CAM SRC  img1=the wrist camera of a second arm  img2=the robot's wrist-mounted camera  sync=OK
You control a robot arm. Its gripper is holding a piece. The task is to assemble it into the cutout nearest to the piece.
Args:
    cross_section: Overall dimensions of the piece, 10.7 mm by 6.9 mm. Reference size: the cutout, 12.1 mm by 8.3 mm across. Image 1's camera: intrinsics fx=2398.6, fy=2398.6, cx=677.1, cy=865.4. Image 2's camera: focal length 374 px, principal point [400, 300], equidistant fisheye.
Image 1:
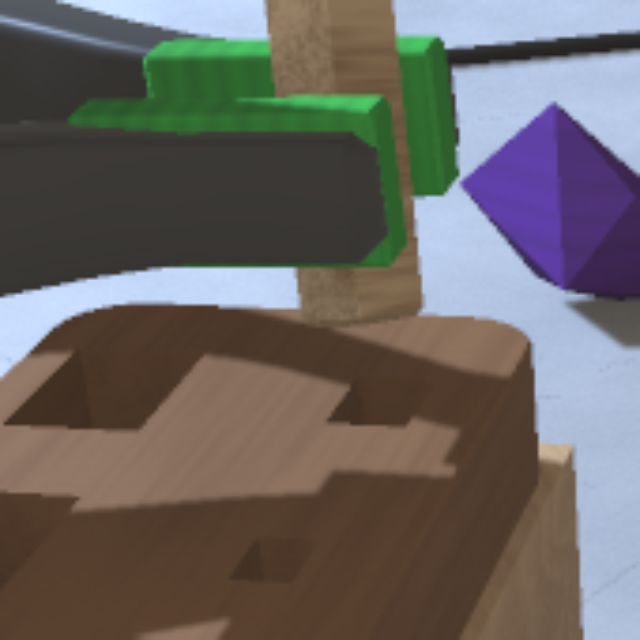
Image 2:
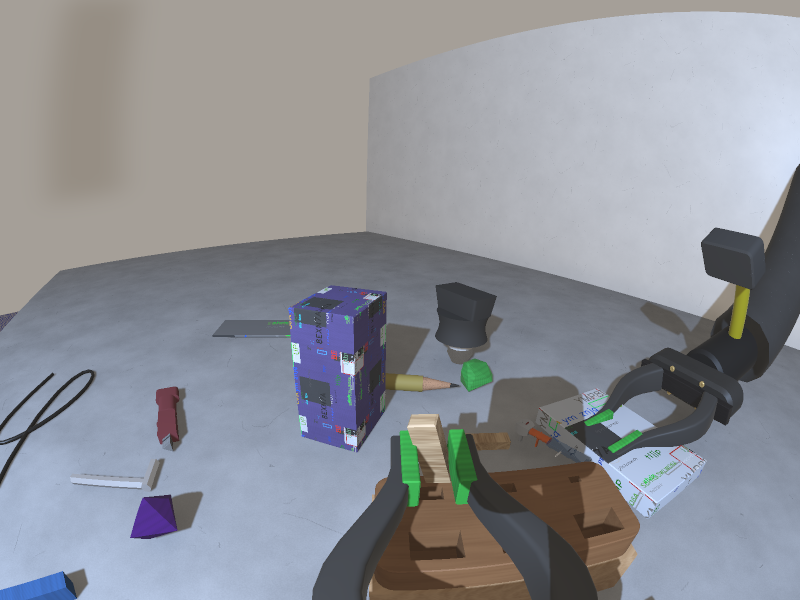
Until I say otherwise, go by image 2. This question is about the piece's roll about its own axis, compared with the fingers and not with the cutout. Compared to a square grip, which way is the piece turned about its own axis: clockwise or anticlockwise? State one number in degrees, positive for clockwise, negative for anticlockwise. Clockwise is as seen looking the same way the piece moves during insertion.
16
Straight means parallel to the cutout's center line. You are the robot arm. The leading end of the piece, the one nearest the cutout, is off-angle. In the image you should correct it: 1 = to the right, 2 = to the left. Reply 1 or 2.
2
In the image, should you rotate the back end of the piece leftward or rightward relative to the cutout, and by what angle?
Rightward, 14°
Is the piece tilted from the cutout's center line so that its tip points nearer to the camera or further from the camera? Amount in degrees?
Further, 9°
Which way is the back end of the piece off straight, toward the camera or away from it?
Toward the camera, by 9°.
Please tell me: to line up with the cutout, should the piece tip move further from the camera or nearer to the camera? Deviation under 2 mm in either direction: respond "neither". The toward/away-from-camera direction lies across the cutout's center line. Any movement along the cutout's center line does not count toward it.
neither
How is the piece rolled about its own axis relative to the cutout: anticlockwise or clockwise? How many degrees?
Clockwise, 17°
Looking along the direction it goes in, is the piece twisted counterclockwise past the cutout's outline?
No.
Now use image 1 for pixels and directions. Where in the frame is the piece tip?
[364, 321]
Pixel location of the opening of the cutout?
[381, 400]
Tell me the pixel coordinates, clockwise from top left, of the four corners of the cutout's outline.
[358, 375], [436, 379], [406, 427], [324, 423]
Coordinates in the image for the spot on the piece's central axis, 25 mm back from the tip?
[334, 49]
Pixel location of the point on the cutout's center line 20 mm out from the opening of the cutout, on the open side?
[363, 204]
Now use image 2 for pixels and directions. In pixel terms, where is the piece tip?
[439, 477]
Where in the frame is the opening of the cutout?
[429, 493]
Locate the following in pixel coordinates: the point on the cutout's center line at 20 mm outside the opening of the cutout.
[433, 460]
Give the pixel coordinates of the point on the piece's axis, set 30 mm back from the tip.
[425, 429]
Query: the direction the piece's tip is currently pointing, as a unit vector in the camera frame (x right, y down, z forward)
[0.24, 0.89, 0.39]
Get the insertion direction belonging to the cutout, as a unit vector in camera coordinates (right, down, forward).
[-0.03, 0.95, 0.30]
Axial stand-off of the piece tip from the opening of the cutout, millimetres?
9.7 mm
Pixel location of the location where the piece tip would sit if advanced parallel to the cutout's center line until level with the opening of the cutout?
[437, 492]
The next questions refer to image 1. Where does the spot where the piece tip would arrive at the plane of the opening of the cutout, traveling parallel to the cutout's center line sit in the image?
[373, 415]
